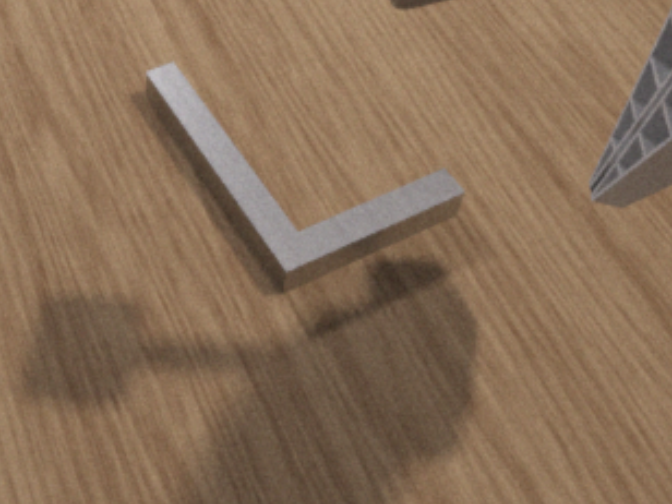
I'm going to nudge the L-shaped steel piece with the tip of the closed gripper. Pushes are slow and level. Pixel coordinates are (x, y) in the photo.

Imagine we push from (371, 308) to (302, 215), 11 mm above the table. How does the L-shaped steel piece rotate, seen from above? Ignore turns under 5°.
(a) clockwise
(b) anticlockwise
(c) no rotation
c
